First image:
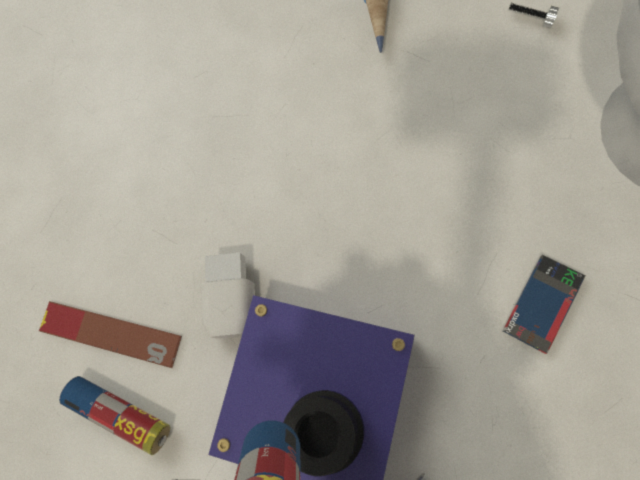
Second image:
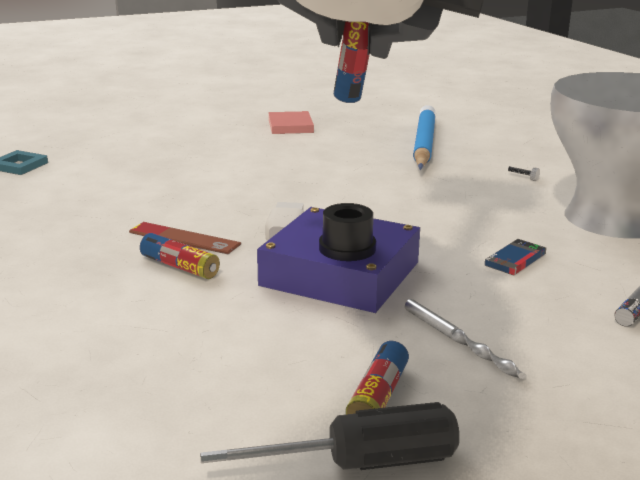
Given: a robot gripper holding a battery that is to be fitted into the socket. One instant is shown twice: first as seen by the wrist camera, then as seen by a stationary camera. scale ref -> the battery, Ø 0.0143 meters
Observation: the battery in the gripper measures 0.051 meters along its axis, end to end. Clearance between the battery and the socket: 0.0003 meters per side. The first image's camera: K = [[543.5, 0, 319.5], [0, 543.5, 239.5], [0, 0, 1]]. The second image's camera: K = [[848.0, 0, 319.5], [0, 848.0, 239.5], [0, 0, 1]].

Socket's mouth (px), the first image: [317, 436]
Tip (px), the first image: [271, 448]
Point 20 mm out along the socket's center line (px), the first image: [308, 442]
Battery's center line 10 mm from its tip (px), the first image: [269, 465]
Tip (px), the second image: [347, 95]
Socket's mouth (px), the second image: [348, 212]
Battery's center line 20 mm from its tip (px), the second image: [353, 60]
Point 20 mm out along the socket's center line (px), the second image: [349, 176]
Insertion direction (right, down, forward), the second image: [-0.01, 0.91, 0.42]
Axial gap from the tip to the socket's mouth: 6.19 cm
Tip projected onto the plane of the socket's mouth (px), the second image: [344, 209]
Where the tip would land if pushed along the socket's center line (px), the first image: [311, 426]
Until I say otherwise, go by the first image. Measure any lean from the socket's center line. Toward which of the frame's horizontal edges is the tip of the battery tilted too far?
Toward the top edge
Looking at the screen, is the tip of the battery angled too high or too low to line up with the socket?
Too high
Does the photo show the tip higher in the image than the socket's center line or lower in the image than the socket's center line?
Higher
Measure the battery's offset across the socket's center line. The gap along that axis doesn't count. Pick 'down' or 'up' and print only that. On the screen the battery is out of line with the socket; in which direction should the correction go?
down
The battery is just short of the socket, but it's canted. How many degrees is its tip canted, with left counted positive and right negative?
+10.4°
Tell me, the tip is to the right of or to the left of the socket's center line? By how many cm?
Left, 0.23 cm
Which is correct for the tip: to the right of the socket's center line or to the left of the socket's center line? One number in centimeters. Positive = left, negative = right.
0.23
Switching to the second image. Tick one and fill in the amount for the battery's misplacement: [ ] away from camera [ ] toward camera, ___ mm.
Away from camera, 3.4 mm
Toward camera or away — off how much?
3.4 mm away from the camera.
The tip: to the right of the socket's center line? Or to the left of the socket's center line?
Left
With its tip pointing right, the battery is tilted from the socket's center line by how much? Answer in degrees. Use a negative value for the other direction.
-8.0
